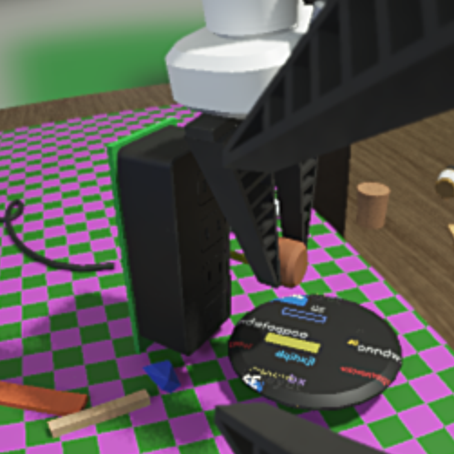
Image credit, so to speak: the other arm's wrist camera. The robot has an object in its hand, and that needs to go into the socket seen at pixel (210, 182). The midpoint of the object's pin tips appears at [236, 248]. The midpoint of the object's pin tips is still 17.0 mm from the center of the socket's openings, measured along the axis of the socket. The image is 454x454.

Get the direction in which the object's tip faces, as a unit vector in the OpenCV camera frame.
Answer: [-0.83, -0.26, 0.50]

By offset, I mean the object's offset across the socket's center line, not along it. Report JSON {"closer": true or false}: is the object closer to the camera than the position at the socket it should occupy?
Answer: {"closer": false}

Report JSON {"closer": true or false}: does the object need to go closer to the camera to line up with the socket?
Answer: {"closer": true}

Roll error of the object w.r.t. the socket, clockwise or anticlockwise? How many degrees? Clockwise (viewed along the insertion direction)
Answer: Hard to tell from this view: probably between 1° clockwise and 32° anticlockwise. I'd look again from closer, or from another side.

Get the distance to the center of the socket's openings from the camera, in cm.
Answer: 31.9 cm

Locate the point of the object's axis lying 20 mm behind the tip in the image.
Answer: [266, 257]

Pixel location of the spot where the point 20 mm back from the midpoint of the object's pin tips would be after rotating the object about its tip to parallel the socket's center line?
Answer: [266, 257]

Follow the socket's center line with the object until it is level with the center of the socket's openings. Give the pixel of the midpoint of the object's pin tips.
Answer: [212, 241]

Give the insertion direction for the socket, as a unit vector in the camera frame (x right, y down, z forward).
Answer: [-0.83, -0.26, 0.49]
